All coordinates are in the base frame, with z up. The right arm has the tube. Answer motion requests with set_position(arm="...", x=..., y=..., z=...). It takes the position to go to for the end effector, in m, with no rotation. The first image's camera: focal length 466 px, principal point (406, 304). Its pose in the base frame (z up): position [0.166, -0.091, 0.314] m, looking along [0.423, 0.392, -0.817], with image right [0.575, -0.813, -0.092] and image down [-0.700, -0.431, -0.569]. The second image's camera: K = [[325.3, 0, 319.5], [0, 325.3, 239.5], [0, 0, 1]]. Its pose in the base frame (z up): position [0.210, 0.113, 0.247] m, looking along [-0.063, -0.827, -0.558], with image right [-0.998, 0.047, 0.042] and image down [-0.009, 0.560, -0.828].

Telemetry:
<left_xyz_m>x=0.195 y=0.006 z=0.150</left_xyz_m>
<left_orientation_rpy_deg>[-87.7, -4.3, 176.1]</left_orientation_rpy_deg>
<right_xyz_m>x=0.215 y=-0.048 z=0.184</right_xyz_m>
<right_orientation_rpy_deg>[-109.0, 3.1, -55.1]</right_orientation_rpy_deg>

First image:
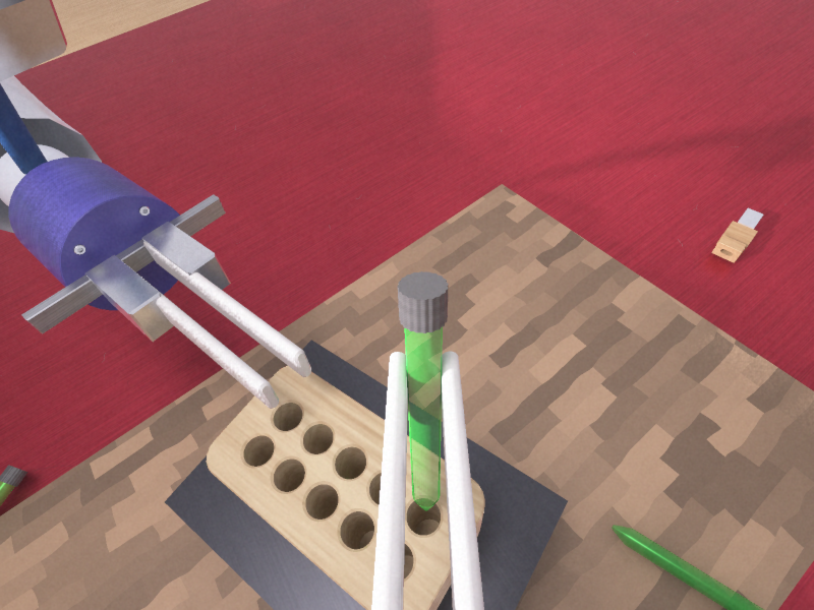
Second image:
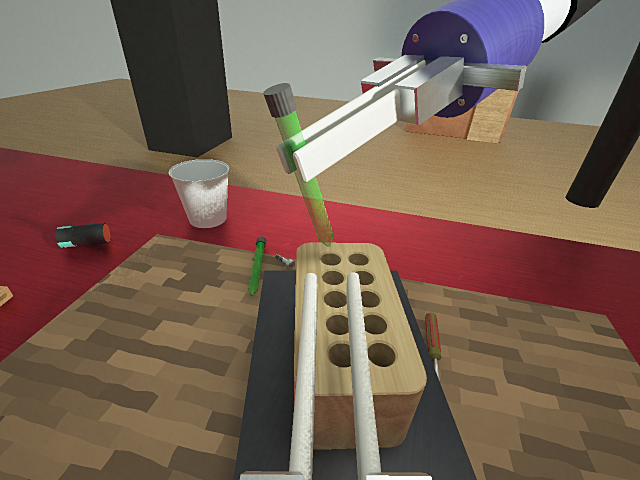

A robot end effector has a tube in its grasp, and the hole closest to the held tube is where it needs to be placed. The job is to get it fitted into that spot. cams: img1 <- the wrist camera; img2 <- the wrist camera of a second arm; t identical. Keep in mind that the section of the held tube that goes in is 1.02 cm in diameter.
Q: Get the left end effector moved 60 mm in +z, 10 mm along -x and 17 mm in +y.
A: set_position(arm="left", x=0.185, y=0.023, z=0.210)
